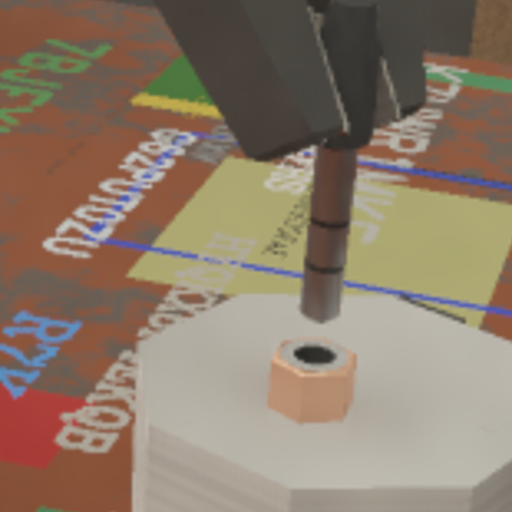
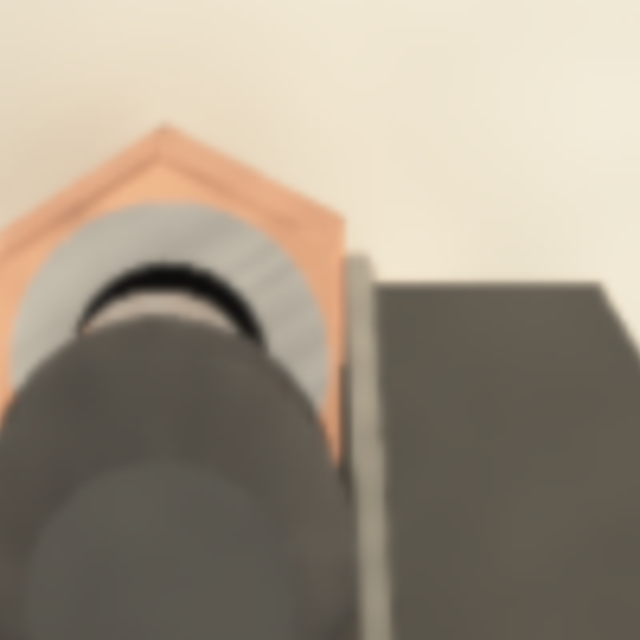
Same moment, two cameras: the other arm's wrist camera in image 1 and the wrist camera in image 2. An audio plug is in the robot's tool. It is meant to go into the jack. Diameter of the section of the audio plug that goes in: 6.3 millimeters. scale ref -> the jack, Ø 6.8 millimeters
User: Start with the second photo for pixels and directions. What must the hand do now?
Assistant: Tilt the audio plug's back end 3° down in the image, pivoting on its tip. Then guide it straight in.
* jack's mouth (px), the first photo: (314,355)
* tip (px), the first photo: (319,316)
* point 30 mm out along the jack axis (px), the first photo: (331,175)
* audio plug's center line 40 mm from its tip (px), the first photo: (346,70)
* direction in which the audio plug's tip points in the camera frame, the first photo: [-0.11, 0.83, 0.55]
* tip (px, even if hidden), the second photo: (160,390)
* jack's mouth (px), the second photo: (169,362)
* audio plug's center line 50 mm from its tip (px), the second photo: (160,597)
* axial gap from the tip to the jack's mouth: 7 mm
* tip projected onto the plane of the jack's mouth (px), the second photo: (165,360)
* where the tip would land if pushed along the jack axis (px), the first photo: (315,355)
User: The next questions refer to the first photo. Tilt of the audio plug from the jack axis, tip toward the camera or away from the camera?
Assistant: away
